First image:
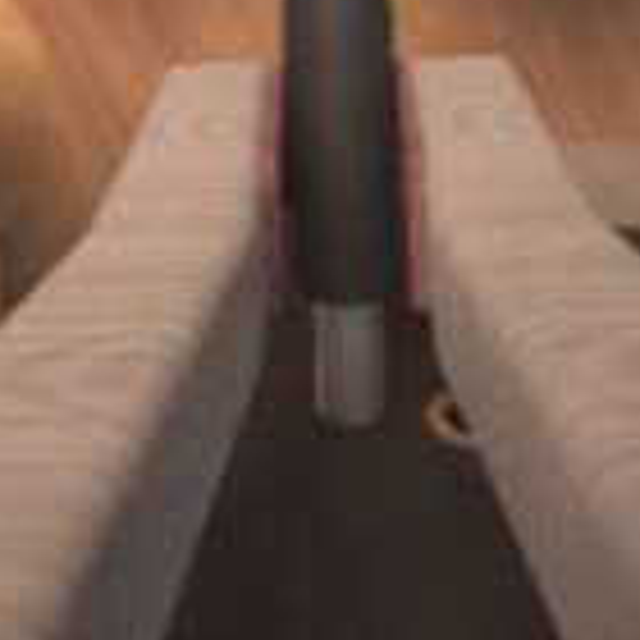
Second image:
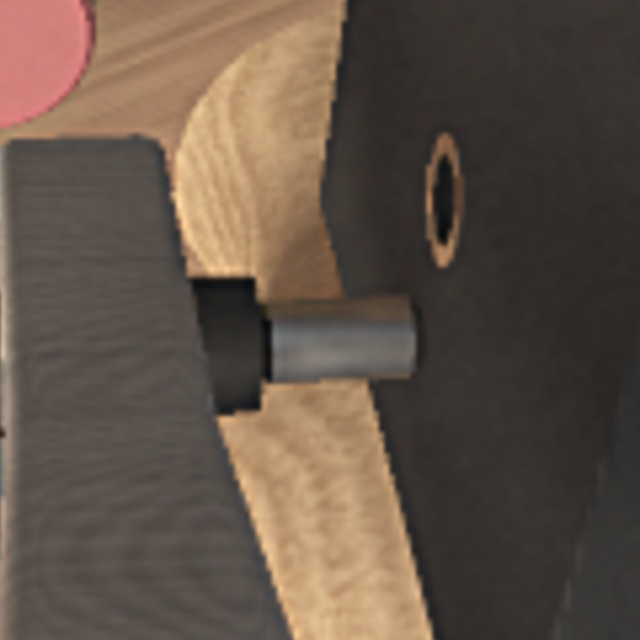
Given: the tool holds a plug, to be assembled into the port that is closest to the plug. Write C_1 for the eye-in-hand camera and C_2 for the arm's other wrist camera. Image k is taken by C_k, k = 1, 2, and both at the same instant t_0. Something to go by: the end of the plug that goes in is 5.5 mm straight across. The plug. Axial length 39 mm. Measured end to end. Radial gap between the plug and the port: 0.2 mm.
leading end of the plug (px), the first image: [351, 414]
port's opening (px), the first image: [480, 417]
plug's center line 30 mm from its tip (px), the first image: [338, 42]
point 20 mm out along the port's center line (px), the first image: [485, 169]
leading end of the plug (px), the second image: [418, 336]
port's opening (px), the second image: [444, 199]
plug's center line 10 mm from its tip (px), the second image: [269, 342]
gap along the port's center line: 0 mm
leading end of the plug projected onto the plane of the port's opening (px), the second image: [422, 336]
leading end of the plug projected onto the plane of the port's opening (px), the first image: [351, 417]

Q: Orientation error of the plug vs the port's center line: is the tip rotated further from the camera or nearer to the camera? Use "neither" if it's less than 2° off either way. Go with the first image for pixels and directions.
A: neither

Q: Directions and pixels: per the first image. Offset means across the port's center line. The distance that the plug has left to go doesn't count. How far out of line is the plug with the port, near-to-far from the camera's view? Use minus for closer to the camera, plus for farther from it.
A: -1 mm

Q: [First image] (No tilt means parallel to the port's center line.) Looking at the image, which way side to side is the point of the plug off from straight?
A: Right

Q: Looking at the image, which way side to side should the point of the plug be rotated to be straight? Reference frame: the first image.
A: Left

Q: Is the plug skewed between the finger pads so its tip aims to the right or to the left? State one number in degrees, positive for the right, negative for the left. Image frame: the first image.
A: 0.0
